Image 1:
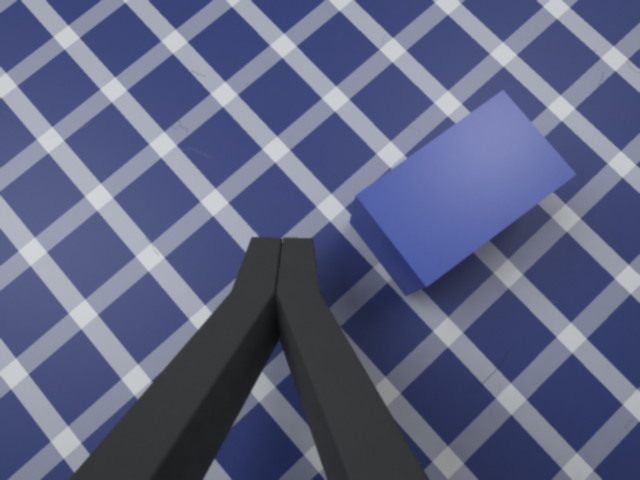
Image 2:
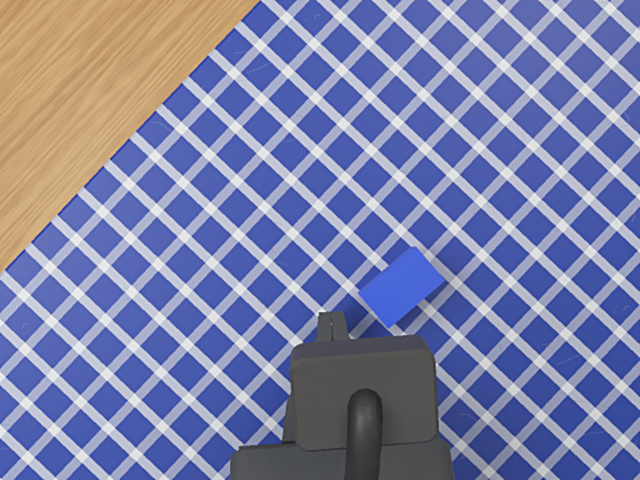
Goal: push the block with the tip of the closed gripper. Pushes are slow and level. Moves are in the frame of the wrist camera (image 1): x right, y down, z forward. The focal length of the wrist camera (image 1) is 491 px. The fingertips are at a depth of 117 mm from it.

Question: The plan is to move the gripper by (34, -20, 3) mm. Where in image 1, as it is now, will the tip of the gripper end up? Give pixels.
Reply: (422, 181)

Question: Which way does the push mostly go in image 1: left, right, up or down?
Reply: right

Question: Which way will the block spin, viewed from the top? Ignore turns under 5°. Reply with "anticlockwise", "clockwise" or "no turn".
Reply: clockwise
